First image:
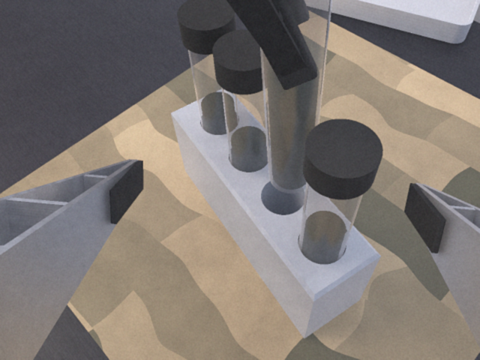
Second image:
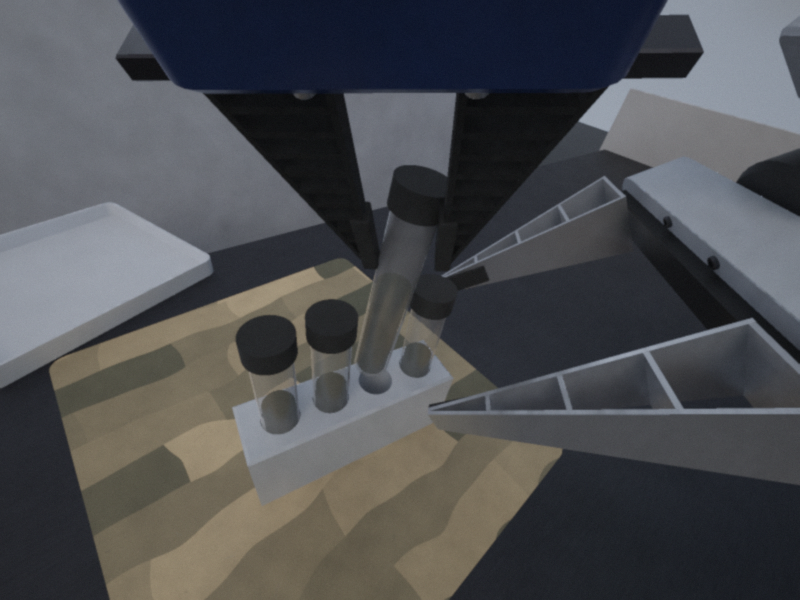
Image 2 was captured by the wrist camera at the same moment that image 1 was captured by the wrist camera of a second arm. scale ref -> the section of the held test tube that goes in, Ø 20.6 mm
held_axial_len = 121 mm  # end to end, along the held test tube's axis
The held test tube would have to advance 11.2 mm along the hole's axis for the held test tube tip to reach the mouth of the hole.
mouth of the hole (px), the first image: (283, 195)
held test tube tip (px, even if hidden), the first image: (291, 174)
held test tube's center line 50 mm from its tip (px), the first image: (292, 106)
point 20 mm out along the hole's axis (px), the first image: (284, 171)
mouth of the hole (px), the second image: (375, 380)
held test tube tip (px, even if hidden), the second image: (370, 363)
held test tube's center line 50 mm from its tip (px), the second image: (387, 308)
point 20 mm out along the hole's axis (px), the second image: (378, 360)
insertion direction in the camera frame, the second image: [-0.13, 0.73, 0.67]
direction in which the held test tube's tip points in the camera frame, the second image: [-0.22, 0.69, 0.69]
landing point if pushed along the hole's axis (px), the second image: (369, 374)
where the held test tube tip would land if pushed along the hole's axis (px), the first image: (290, 188)
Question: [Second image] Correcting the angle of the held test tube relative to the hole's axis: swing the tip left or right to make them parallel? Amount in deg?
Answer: right, 5 degrees
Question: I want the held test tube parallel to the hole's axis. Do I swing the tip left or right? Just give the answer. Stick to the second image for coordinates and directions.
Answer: right
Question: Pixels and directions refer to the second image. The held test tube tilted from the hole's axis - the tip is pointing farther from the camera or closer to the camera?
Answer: farther
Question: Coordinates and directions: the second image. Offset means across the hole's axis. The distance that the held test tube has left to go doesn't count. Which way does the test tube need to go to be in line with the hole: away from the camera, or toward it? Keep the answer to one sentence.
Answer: It needs to go toward the camera.
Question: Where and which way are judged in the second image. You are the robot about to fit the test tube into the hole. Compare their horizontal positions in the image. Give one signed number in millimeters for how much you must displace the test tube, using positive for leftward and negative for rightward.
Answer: -4.3 mm
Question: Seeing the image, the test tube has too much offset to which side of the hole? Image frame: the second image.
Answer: The left
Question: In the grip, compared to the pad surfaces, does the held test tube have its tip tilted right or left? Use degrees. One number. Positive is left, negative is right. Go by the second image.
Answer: 14
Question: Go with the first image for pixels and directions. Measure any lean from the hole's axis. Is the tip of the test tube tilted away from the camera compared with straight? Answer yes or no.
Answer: yes
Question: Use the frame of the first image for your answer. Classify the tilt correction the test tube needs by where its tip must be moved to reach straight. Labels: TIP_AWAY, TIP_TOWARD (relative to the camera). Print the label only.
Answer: TIP_TOWARD
